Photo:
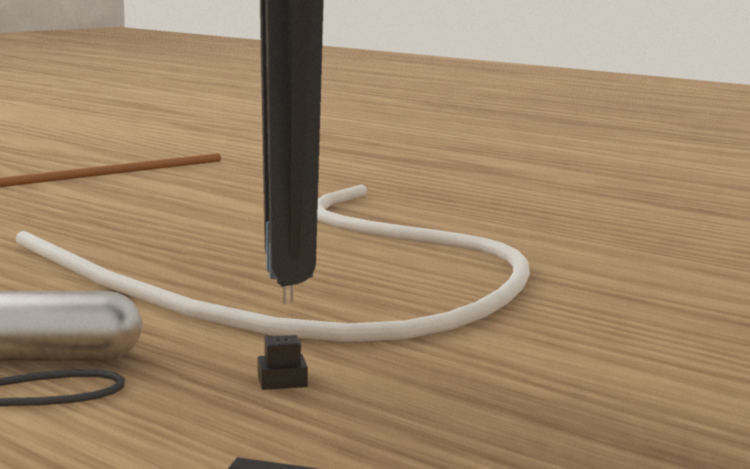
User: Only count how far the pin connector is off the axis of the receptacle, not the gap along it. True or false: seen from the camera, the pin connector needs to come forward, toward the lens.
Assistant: True
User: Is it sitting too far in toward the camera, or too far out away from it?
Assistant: Too far out away from it
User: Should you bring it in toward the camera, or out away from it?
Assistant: In toward the camera
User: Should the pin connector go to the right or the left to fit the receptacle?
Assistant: It should go to the left.
